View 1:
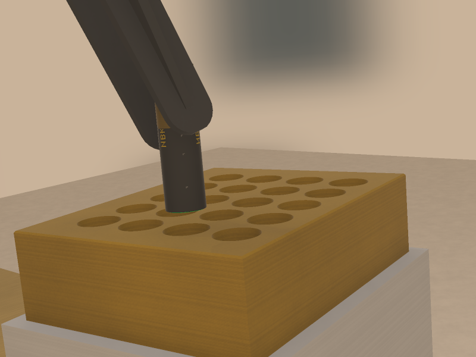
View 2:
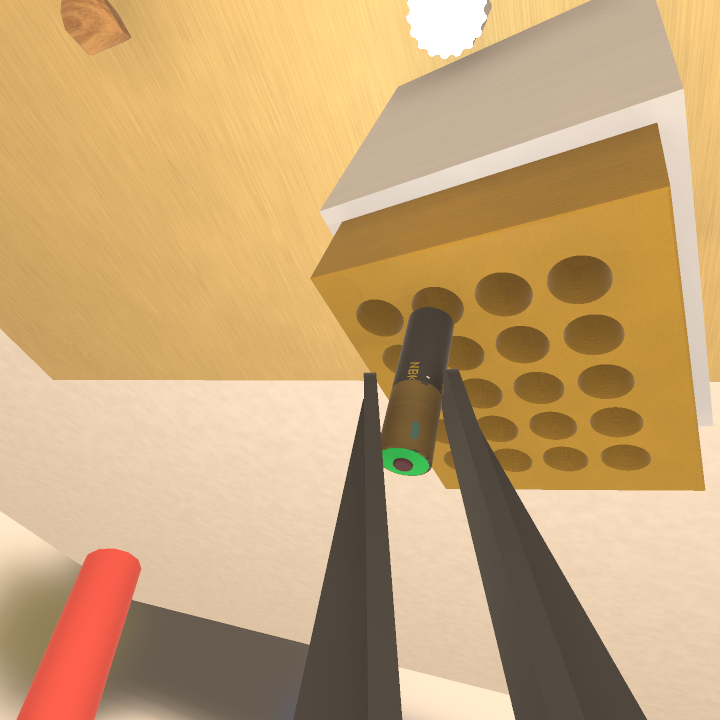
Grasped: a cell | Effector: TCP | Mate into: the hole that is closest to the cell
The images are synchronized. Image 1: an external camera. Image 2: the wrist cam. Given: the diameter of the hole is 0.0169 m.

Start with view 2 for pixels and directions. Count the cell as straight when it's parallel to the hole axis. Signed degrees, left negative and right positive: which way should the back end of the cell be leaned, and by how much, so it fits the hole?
-4°
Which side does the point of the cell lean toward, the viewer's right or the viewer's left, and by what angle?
The viewer's left, 4°
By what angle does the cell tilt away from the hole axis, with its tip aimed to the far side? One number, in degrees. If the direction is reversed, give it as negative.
-1
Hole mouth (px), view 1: [186, 229]
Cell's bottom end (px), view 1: [186, 209]
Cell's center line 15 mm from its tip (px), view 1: [182, 166]
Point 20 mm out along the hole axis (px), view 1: [180, 173]
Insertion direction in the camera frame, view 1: [0.08, 0.98, 0.18]
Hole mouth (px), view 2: [437, 307]
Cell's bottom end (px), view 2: [431, 323]
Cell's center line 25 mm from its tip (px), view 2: [418, 385]
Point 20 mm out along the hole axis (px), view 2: [424, 351]
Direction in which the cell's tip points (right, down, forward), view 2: [0.23, -0.75, 0.63]
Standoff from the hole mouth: 7.2 mm
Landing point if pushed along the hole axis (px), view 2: [435, 308]
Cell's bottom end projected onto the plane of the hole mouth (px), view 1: [188, 229]
